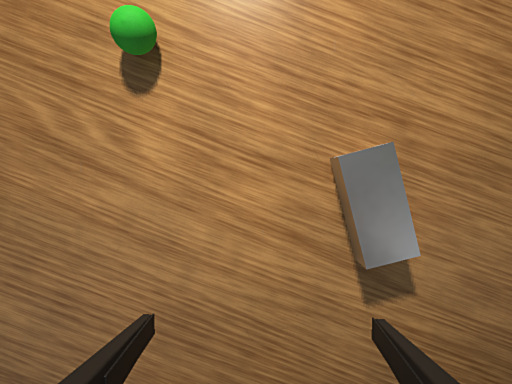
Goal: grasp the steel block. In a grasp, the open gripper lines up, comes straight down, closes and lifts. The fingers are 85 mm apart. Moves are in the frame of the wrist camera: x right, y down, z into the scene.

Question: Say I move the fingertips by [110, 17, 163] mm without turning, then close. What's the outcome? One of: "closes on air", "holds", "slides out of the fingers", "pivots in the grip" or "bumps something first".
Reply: slides out of the fingers

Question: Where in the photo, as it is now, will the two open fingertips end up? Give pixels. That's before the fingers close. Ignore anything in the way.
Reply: [327, 263] and [416, 264]

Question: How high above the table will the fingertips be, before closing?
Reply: 15 mm
